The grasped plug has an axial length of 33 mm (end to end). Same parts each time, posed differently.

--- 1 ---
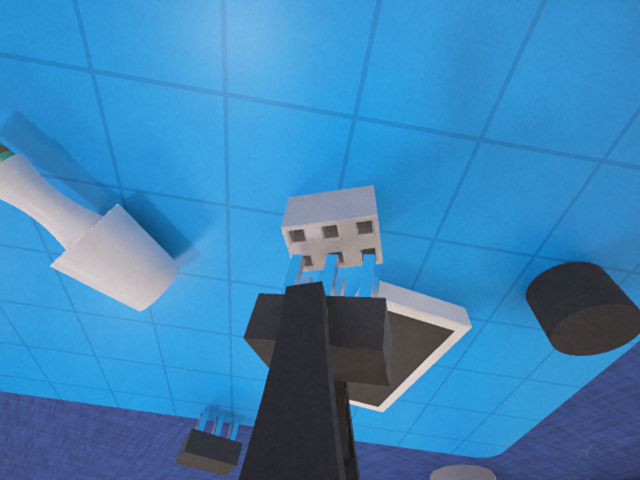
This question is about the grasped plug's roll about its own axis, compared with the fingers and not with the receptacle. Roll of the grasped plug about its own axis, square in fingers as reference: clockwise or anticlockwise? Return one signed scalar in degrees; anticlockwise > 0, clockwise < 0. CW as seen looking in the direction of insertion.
-1

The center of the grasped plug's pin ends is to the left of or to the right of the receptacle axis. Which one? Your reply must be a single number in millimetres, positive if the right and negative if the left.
1.5

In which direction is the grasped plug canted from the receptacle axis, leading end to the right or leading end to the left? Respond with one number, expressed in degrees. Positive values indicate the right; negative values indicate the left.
6

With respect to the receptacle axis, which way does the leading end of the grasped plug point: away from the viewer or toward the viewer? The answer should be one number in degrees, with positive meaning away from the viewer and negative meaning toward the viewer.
-12
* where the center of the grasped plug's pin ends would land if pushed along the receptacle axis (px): x=337, y=251

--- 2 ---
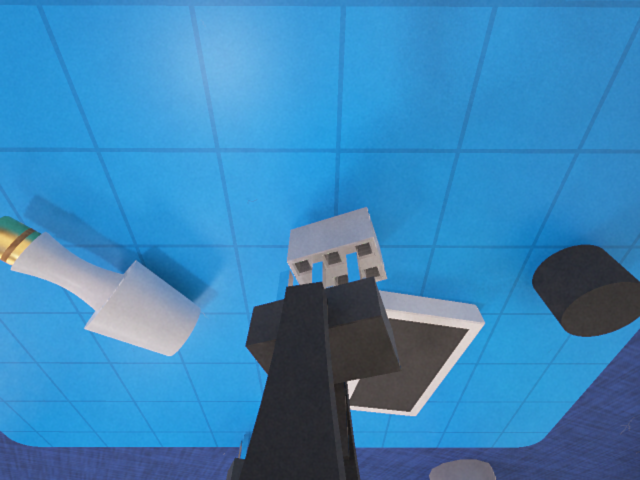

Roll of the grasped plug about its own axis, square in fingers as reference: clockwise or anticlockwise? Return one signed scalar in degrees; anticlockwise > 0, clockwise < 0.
8

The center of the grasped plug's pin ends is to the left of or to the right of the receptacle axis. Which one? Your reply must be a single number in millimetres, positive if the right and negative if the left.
-5.0

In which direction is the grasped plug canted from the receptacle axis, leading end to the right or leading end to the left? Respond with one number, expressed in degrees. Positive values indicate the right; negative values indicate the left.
0

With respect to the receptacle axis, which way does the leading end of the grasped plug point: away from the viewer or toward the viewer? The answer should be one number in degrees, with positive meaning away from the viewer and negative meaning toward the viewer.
0
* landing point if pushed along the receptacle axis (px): x=324, y=262

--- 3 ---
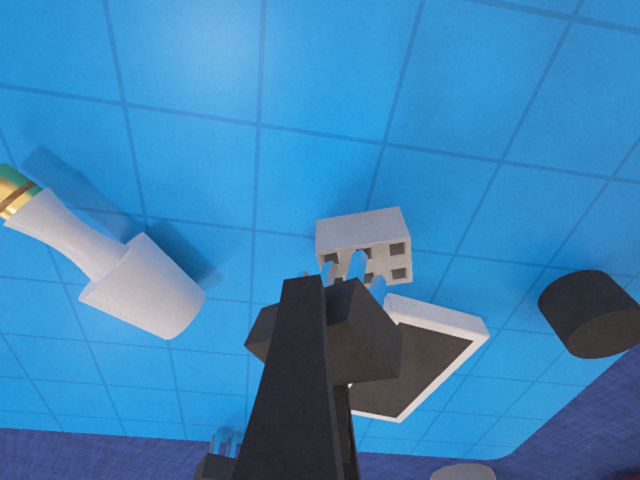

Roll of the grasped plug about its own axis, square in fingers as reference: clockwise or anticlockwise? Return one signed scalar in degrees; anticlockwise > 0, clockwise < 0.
25

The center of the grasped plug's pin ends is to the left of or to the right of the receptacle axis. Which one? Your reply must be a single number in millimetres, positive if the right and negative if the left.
-9.3

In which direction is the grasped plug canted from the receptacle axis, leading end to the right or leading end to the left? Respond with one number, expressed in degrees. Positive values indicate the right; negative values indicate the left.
15

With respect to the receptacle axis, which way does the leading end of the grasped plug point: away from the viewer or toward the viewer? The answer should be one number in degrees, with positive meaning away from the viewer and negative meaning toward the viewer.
-2
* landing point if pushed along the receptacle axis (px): x=339, y=263

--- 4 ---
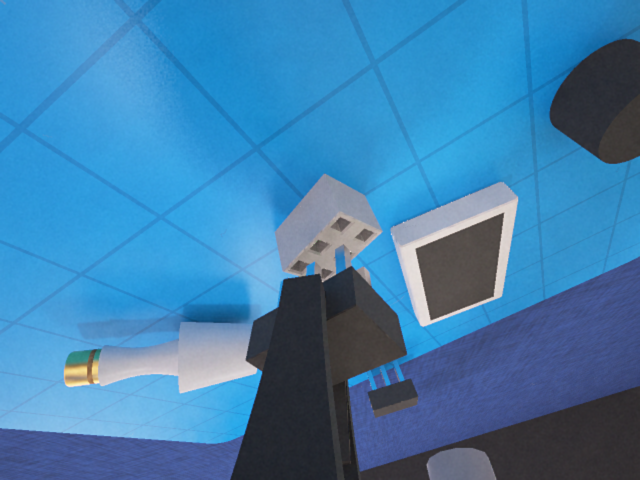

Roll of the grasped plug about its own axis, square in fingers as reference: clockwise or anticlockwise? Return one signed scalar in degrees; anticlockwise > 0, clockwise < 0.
26

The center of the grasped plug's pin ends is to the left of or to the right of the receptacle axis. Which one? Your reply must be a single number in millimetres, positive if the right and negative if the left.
-5.4

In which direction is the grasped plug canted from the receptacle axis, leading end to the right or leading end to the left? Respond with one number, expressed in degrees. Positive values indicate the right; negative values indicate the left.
10

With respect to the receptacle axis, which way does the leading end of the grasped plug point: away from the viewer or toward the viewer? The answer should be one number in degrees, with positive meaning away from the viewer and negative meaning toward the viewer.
14
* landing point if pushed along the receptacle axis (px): x=318, y=258

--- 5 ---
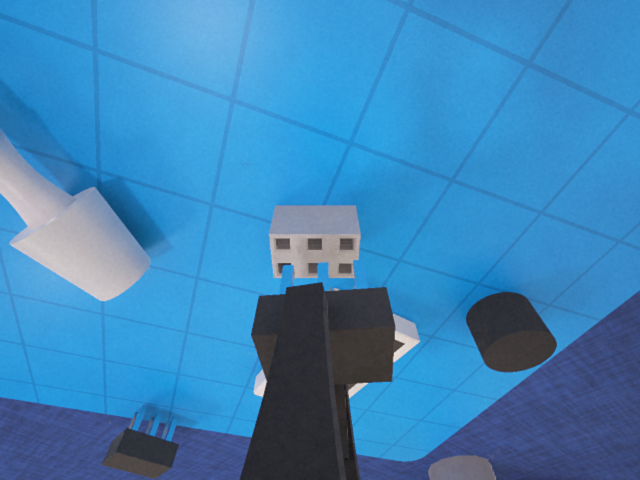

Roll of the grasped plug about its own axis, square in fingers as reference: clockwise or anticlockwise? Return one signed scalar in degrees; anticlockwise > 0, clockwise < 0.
-6

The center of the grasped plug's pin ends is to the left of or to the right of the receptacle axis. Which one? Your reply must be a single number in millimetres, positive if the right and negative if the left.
3.7

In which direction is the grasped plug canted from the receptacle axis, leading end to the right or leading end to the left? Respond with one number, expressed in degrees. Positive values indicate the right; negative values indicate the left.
0

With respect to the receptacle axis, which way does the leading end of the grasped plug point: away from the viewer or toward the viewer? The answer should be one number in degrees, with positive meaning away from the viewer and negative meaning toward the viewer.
0
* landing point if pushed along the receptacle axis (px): x=324, y=257

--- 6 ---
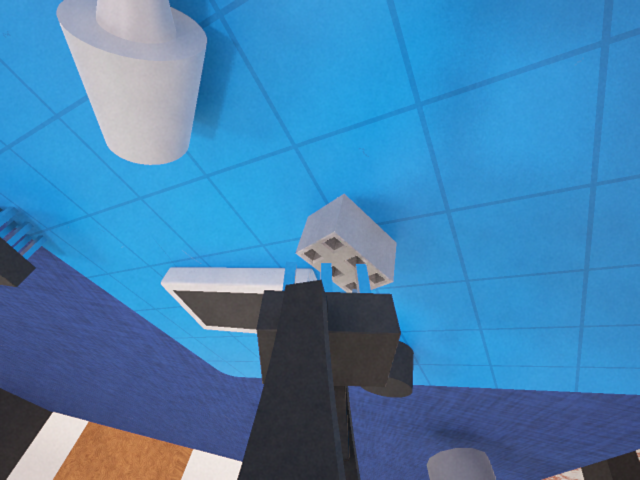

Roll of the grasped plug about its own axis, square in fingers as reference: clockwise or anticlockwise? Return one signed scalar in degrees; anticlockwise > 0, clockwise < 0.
-14

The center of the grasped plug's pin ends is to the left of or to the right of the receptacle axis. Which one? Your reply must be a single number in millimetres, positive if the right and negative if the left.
-6.0

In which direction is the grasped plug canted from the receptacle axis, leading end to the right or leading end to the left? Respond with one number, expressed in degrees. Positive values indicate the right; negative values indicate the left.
-11

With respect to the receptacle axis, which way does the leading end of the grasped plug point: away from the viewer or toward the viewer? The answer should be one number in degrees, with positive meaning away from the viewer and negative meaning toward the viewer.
13
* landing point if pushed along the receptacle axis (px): x=331, y=255
